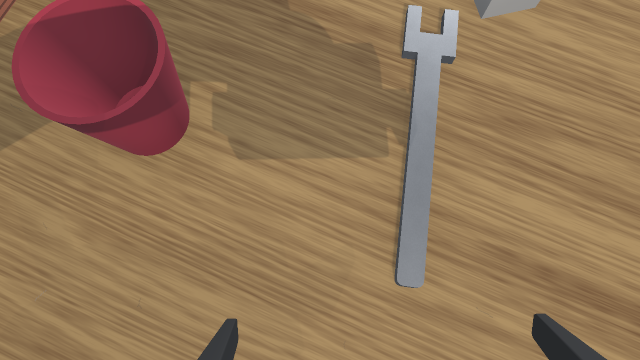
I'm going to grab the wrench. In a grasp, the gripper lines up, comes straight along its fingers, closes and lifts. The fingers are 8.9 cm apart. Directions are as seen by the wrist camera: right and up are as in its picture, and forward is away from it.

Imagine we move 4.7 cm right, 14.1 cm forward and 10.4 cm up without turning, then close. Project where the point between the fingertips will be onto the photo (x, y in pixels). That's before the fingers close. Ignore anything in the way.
(426, 83)

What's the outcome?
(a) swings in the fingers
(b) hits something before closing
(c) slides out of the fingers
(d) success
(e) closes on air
e
